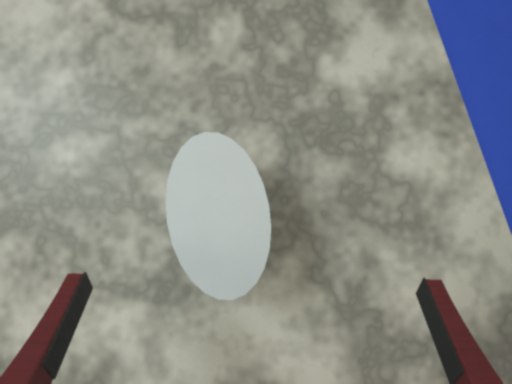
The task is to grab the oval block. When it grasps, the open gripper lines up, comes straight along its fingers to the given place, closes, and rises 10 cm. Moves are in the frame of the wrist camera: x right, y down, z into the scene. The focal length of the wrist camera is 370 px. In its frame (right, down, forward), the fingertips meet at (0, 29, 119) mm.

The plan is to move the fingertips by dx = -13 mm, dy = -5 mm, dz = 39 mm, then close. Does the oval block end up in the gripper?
Yes.
